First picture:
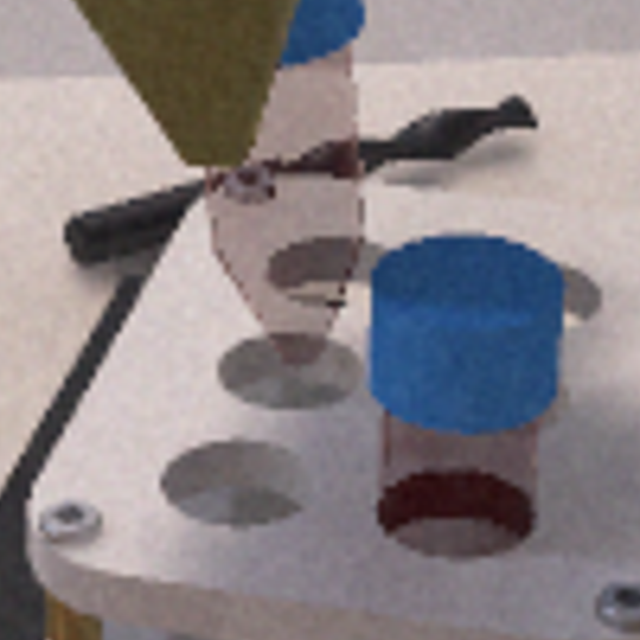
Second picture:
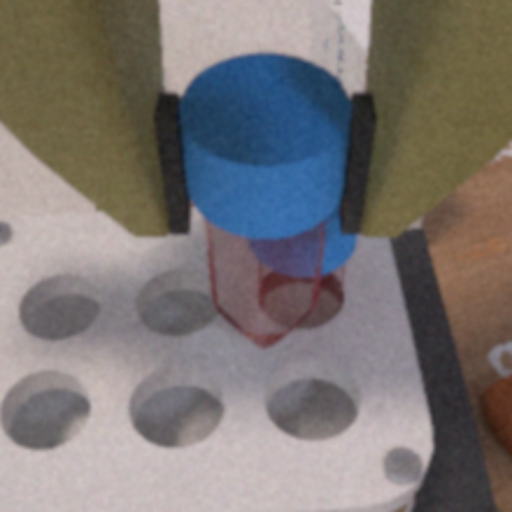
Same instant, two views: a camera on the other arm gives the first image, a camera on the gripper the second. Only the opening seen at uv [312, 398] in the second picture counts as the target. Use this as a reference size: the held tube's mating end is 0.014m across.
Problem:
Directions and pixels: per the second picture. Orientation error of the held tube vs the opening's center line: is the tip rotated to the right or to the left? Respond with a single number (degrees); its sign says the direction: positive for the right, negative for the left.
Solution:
-1.1
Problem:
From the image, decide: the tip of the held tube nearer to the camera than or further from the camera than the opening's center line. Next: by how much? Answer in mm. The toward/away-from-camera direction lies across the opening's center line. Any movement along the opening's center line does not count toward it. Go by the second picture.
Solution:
3.6 mm further
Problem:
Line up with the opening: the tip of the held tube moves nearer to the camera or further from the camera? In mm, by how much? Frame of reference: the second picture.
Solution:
3.6 mm nearer
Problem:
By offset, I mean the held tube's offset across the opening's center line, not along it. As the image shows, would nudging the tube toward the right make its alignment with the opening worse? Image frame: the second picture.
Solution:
No
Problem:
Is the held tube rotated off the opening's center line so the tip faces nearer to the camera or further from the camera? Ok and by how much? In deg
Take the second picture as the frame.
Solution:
5.6° further
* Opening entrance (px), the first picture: (239,482)
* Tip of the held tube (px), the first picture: (301,356)
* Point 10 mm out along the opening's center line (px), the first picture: (239,391)
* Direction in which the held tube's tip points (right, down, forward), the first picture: [0.13, 0.84, 0.53]
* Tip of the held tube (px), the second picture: (265,338)
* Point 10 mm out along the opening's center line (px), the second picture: (315,361)
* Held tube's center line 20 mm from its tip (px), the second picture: (265,253)
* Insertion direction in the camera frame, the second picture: [0.02, 0.72, 0.69]
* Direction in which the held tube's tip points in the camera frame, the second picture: [0.00, 0.65, 0.76]
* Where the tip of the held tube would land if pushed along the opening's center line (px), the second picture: (266,378)
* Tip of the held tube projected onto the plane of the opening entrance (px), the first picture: (299,450)
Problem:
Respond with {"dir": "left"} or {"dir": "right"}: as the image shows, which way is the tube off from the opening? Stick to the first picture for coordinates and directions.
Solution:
{"dir": "right"}
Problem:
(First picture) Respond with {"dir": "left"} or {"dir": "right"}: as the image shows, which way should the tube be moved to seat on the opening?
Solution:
{"dir": "left"}
